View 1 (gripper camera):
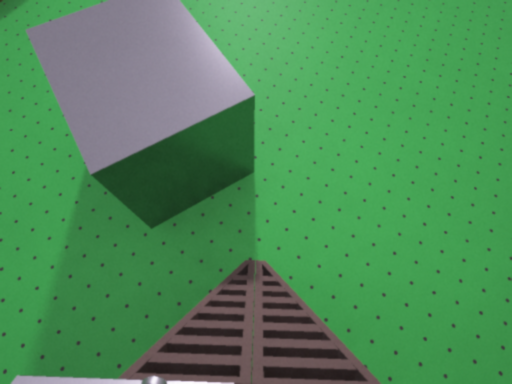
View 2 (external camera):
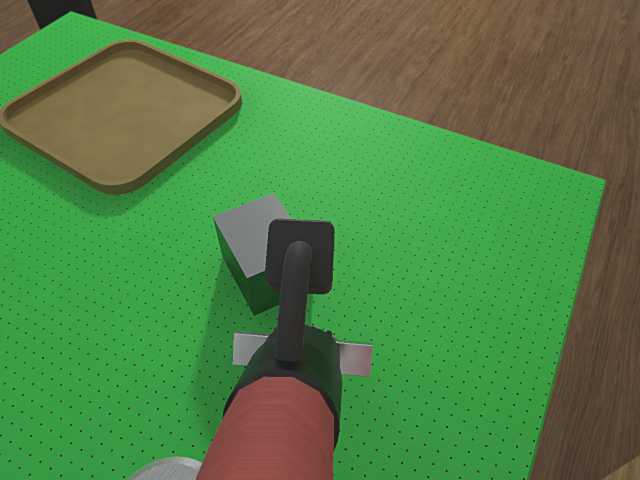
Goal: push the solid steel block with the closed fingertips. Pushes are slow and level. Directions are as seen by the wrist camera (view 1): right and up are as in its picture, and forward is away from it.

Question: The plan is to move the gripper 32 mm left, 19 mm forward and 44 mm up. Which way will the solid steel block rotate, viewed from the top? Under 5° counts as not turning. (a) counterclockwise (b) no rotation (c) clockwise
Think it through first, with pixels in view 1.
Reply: The push goes from (255, 268) to (181, 156).
In view 1, it goes mostly up.
The center of mass is at (157, 111). Projected to the push's height, it's at (163, 124).
The push's line passes through the center of mass.
Pushing up, through the center of mass, slides it with almost no turn.
Answer: b

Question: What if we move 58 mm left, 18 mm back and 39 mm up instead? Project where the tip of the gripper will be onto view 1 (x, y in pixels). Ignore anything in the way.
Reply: (65, 157)

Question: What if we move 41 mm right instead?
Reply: (364, 268)
